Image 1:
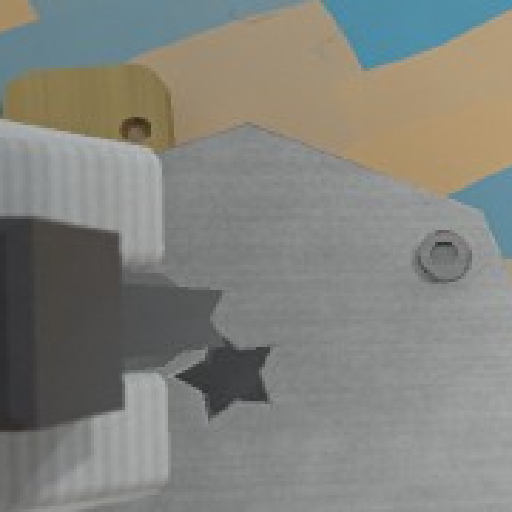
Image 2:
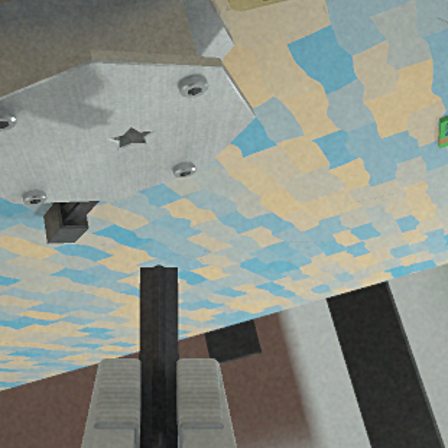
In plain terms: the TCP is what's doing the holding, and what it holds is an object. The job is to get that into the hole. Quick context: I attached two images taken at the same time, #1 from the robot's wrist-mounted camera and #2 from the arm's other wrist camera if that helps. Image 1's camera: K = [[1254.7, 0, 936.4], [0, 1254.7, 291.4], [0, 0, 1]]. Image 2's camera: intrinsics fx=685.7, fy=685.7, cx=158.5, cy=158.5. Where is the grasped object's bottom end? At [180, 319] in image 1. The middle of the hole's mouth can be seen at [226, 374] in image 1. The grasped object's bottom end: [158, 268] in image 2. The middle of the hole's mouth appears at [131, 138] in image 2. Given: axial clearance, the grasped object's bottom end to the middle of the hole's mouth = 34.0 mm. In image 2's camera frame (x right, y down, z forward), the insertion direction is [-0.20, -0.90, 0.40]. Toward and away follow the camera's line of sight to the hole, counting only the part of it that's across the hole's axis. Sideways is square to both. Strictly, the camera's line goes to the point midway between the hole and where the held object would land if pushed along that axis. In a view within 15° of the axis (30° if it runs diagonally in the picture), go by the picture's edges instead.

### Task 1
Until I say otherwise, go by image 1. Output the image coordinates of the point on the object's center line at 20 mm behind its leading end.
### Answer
[119, 321]
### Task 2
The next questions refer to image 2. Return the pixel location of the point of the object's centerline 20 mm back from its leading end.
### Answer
[158, 353]
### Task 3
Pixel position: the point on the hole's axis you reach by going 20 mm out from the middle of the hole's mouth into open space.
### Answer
[146, 210]
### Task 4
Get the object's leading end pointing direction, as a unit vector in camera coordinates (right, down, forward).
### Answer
[0.00, -0.93, 0.36]
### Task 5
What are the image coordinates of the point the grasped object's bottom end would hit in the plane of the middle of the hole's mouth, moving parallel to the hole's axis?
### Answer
[133, 145]
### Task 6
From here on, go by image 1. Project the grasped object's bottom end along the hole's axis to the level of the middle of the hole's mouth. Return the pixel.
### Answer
[264, 371]
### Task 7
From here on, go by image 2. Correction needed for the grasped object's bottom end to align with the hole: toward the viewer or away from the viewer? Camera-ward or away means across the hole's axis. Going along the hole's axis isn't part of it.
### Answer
toward
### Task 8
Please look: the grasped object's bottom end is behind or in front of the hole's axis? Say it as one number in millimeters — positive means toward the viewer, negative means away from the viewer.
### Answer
-4.3
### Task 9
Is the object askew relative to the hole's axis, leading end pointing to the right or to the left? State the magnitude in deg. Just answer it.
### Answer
12° right
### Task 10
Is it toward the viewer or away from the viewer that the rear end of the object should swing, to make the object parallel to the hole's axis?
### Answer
toward
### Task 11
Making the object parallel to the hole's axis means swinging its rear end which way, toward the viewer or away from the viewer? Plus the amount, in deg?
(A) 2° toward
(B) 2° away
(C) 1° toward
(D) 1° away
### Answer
A
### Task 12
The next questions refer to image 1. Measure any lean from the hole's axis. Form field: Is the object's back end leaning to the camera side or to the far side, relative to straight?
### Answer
The back end leans 9° to the camera side.
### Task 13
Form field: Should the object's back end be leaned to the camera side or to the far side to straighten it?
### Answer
The back end should be leaned 9° to the far side.
